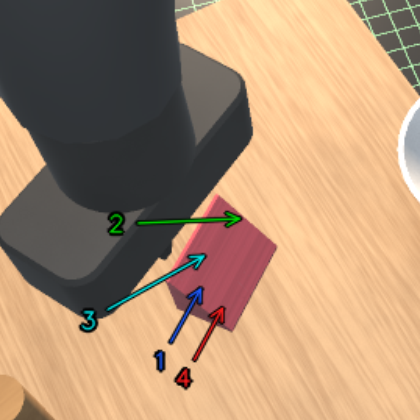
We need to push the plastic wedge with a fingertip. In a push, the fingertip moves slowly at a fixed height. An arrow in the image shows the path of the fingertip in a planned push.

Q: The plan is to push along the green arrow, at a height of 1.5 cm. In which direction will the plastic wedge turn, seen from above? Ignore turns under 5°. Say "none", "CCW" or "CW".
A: CW
